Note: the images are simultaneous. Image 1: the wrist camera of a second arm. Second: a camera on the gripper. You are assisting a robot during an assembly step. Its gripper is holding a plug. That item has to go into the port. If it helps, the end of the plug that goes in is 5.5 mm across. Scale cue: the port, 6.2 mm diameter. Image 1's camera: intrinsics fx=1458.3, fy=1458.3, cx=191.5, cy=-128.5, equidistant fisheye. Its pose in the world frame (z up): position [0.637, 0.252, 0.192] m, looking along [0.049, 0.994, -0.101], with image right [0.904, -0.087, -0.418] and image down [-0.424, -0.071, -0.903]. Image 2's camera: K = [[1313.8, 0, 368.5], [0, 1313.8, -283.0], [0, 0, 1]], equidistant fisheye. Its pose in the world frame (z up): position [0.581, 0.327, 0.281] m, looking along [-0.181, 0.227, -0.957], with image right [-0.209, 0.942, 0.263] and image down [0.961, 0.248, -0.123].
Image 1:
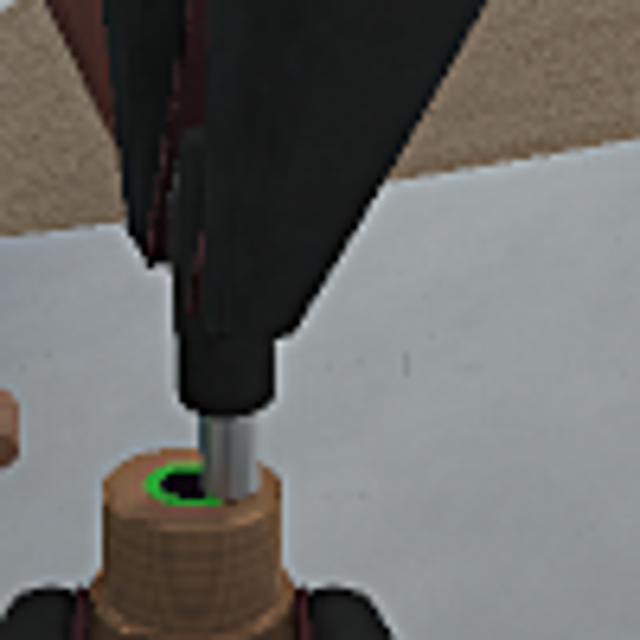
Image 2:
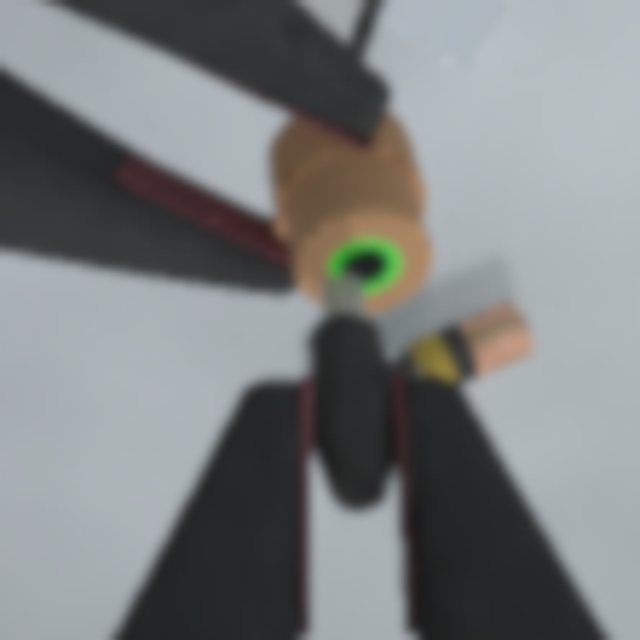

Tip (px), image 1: (230, 489)
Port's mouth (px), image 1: (191, 484)
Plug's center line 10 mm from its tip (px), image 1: (227, 402)
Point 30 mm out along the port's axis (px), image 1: (191, 192)
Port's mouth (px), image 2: (364, 266)
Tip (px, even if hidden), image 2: (340, 286)
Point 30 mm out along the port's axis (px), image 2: (406, 441)
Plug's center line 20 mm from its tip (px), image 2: (349, 390)
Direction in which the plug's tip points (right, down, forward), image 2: [-0.07, -0.22, 0.97]
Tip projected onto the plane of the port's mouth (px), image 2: (340, 284)
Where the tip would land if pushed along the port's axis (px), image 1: (230, 493)
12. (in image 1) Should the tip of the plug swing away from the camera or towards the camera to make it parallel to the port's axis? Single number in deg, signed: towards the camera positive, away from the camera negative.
6
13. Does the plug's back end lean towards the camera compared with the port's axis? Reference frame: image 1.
Yes
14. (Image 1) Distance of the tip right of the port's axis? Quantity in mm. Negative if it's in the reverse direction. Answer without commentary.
3.7
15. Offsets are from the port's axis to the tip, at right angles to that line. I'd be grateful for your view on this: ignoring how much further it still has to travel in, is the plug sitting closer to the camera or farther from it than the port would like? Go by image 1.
closer
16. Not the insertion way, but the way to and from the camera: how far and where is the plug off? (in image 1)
1.8 mm too close to the camera
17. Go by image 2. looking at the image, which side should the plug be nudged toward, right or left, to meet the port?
right
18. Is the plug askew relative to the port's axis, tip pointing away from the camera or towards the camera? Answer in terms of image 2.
Away
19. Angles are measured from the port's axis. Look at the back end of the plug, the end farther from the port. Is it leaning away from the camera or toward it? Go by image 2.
Toward it
